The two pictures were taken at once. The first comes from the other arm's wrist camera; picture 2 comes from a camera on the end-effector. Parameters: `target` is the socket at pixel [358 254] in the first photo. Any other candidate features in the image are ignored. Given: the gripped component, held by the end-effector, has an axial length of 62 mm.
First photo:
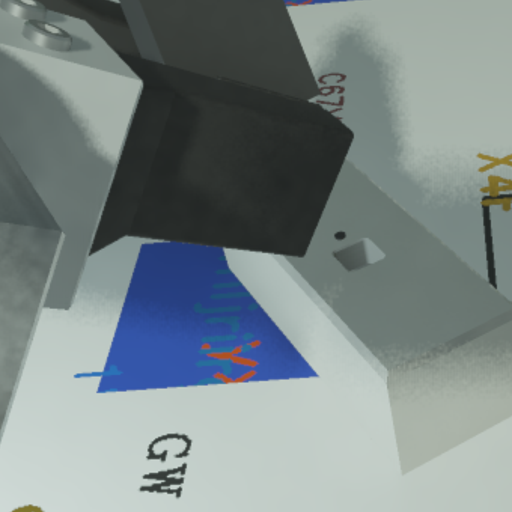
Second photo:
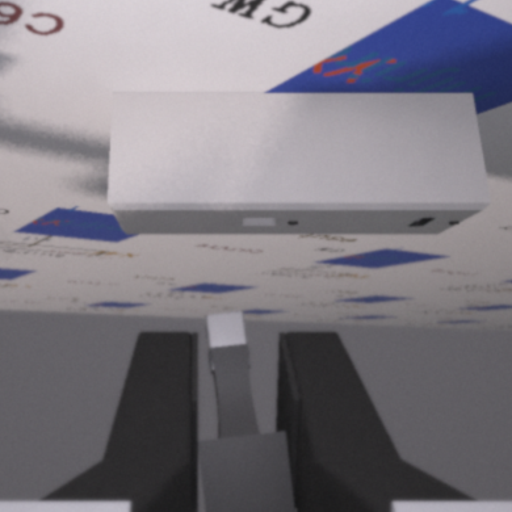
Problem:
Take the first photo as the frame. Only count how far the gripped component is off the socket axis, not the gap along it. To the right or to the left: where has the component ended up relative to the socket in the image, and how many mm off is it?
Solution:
To the left, 10.0 mm
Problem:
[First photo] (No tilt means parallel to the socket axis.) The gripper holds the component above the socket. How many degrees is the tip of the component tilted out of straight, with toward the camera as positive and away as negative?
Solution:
+3°
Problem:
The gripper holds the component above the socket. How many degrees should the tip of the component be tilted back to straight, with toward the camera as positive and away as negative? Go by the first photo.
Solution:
-3°
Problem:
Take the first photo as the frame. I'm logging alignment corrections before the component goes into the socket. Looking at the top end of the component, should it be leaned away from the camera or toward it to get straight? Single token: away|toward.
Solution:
toward
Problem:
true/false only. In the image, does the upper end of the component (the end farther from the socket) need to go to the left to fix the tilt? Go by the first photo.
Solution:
false
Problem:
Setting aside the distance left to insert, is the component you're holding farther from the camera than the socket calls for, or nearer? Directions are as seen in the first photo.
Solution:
Nearer
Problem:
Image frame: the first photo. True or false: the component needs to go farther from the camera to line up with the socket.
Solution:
True
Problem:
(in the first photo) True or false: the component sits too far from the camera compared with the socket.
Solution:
False
